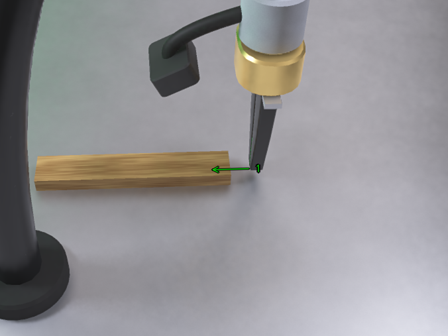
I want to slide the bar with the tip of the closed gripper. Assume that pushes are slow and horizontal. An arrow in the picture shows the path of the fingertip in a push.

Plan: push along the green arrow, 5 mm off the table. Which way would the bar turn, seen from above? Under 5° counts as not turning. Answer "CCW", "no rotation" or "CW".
no rotation
